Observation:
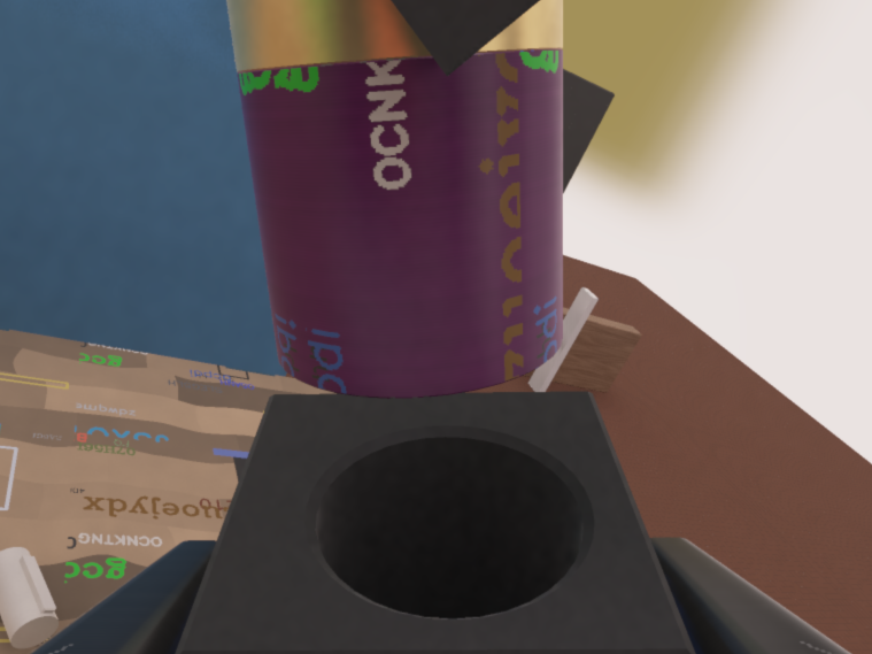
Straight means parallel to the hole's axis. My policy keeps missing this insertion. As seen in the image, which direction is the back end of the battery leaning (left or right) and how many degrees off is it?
Left, 3 degrees
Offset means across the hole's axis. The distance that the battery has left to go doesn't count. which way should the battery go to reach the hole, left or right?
right
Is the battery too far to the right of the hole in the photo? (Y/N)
N
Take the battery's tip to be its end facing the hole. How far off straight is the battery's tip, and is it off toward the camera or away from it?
7°, toward the camera
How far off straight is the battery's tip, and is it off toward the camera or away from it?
7°, toward the camera
